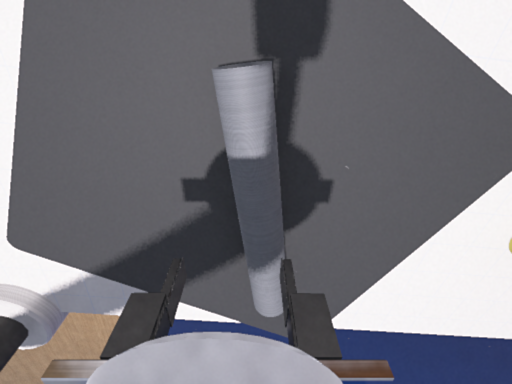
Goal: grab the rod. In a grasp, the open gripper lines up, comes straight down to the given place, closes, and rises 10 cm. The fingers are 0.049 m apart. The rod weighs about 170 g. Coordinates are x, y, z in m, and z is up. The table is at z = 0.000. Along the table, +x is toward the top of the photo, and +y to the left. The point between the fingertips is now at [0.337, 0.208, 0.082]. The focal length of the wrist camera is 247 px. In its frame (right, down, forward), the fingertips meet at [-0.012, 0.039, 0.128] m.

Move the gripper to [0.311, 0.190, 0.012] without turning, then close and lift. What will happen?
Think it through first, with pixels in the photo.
Open fingertips: [232, 223] and [292, 223]
Their height above the table: 0.012 m
Way in: clear.
The fingers overlap it by 0.022 m from their tips.
Width at the pads: 0.035 m
Once gripped, the pads press on it about 5° from head-on.
Weight: about 170 g
Center of mass: [260, 215], 0.011 m horizontally from the middle of where it's gripped
The pads can hold that.
Answer: It's held firmly, and lifts cleanly.
